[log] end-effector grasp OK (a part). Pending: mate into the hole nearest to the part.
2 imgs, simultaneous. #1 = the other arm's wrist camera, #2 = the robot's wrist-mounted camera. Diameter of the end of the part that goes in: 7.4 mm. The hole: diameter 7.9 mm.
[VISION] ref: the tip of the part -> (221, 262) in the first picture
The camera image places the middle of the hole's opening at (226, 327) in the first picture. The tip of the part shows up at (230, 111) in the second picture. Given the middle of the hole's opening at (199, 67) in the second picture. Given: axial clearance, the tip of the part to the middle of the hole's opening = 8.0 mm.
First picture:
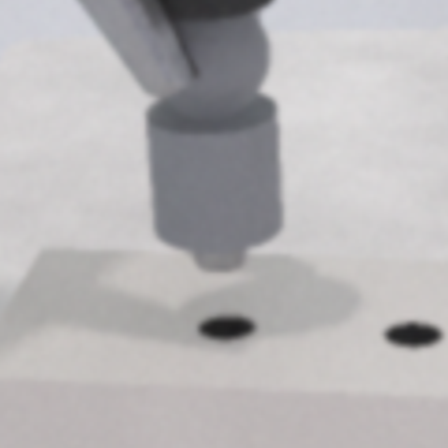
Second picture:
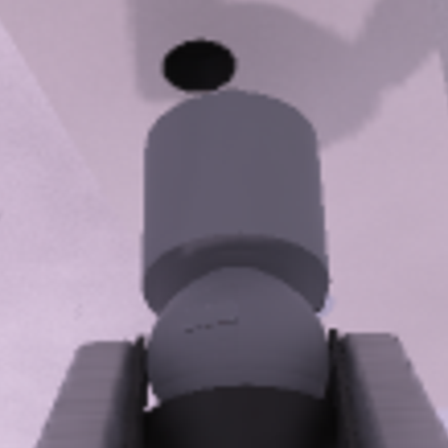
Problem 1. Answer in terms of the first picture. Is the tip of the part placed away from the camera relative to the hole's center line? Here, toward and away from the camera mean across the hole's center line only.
Yes

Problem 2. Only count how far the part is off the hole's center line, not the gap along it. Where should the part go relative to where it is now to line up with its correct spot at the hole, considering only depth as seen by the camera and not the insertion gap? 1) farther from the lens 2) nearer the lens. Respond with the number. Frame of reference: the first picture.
2
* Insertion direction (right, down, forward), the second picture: [-0.05, -0.83, 0.55]
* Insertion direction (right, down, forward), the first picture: [0.08, 0.87, 0.48]
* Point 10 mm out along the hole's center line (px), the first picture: (223, 257)
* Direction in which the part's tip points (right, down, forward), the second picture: [-0.02, -0.83, 0.55]
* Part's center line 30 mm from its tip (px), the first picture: (207, 44)
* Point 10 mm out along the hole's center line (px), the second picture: (203, 139)
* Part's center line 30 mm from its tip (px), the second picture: (238, 374)
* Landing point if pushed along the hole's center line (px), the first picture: (223, 317)
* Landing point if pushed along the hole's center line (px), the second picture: (225, 53)
